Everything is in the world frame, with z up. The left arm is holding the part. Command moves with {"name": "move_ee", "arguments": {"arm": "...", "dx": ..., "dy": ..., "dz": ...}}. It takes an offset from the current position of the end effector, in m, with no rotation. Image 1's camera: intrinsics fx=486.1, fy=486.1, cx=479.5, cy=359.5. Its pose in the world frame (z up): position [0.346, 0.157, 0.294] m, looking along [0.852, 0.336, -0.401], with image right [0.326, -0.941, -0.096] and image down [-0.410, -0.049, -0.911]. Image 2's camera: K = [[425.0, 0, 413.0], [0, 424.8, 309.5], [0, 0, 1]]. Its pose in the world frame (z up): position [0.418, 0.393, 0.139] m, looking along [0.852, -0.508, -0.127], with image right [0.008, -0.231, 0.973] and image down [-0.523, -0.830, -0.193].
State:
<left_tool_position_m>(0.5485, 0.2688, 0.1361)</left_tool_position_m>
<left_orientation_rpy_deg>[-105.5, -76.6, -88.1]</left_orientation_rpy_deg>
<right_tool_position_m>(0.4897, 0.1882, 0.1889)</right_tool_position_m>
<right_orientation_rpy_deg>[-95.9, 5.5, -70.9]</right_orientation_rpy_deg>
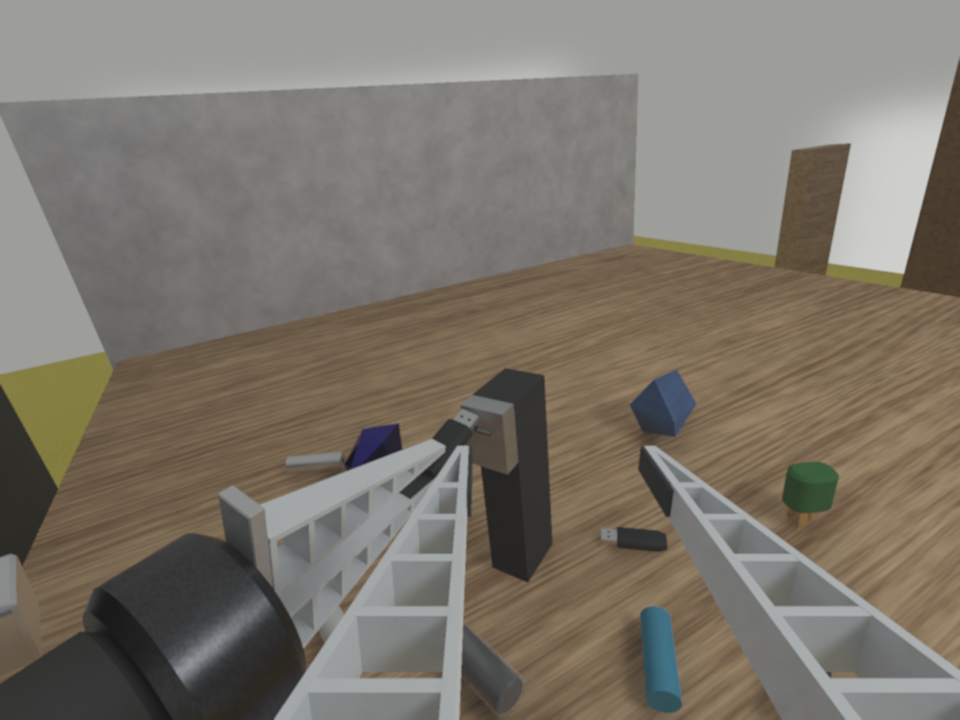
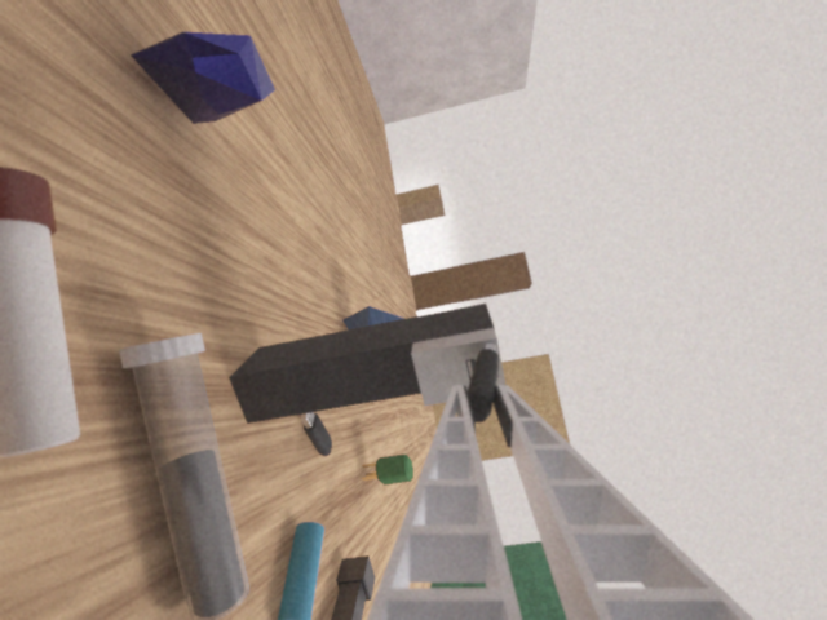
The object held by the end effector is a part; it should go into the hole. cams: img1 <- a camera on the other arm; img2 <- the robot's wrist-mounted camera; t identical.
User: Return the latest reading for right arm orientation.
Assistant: [-95.9, 5.5, -70.9]
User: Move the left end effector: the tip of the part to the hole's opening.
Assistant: {"name": "move_ee", "arguments": {"arm": "left", "dx": -0.0009, "dy": -0.0071, "dz": -0.0103}}
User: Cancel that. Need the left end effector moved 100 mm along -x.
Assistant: {"name": "move_ee", "arguments": {"arm": "left", "dx": -0.1000, "dy": 0.0000, "dz": 0.0000}}
